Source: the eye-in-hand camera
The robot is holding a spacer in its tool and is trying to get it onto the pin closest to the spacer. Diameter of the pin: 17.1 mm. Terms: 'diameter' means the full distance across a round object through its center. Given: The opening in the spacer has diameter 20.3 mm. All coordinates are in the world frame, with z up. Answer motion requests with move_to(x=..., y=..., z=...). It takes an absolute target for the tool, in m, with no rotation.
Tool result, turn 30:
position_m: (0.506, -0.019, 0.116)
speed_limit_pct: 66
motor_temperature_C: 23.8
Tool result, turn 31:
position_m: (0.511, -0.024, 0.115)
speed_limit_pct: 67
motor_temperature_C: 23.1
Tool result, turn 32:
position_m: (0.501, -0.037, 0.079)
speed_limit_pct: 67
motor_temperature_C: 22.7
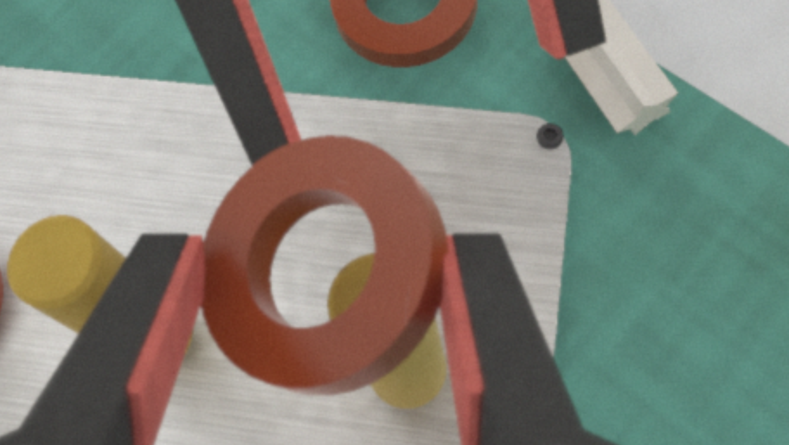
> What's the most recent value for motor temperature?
22.7 C

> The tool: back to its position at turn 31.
move_to(x=0.511, y=-0.024, z=0.115)
